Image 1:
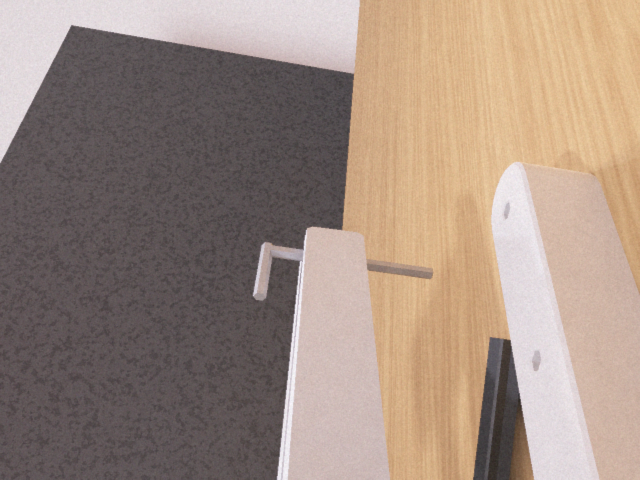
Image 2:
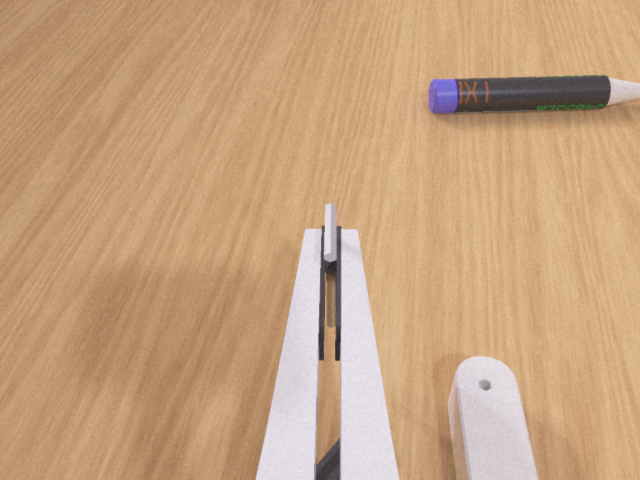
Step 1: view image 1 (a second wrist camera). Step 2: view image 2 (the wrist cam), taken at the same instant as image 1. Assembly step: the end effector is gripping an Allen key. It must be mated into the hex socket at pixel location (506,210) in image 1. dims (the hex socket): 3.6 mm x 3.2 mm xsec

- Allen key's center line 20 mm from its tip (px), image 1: (354, 262)
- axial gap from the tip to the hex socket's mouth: 1.6 mm
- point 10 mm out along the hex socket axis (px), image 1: (454, 202)
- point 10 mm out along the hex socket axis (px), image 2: (492, 362)
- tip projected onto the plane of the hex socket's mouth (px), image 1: (438, 274)
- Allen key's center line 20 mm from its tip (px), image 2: (331, 276)
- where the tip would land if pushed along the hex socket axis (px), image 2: (331, 327)
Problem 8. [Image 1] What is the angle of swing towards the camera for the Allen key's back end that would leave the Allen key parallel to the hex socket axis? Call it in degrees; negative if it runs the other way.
1
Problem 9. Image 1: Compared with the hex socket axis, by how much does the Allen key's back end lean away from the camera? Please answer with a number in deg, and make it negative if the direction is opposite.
1
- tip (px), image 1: (431, 273)
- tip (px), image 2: (331, 324)
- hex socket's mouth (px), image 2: (485, 384)
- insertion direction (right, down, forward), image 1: [0.99, 0.15, 0.07]
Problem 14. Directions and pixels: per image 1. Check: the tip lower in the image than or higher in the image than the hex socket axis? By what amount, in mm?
16.1 mm lower
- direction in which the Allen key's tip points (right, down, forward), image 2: [0.02, 0.71, 0.70]
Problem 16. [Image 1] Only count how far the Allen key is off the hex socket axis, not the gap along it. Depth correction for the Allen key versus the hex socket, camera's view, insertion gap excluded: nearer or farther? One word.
nearer
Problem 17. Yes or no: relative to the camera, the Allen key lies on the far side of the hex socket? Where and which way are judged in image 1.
Yes
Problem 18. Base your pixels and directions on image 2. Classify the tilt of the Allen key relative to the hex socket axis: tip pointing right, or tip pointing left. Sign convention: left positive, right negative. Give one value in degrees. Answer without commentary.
-1
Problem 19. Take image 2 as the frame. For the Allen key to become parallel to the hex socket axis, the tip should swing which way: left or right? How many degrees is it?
1 degree left
